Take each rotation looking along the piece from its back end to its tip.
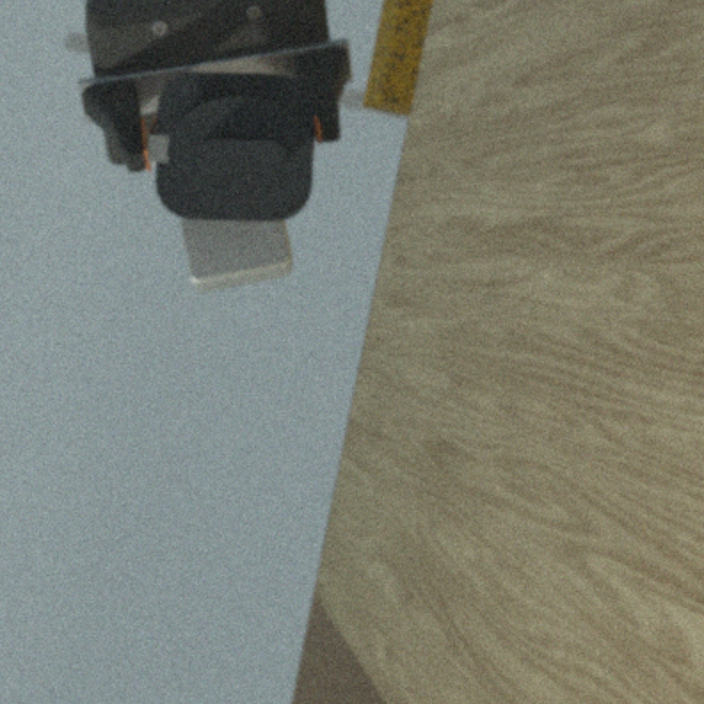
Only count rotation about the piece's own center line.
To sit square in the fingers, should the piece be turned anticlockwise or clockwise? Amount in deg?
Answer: Clockwise, 10 degrees
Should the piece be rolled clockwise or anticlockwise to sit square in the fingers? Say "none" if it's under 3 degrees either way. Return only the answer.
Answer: Clockwise
